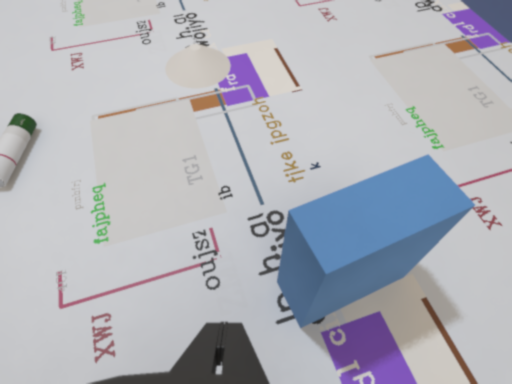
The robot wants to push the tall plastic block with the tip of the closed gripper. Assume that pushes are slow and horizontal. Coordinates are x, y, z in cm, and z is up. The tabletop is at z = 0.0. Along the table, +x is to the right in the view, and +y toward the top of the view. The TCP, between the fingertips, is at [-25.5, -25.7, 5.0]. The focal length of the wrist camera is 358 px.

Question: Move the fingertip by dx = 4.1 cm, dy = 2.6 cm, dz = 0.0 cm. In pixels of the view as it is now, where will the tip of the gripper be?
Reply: [330, 260]

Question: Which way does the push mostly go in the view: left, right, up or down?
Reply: right

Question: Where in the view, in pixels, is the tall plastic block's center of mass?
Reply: [357, 250]

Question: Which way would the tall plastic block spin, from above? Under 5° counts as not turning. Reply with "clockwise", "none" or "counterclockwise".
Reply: none

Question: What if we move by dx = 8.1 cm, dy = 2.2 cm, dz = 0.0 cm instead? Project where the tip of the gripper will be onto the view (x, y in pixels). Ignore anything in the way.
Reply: [433, 271]

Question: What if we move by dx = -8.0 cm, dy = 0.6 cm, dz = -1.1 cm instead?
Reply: [21, 320]

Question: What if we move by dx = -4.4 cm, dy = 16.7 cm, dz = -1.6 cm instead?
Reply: [170, 66]
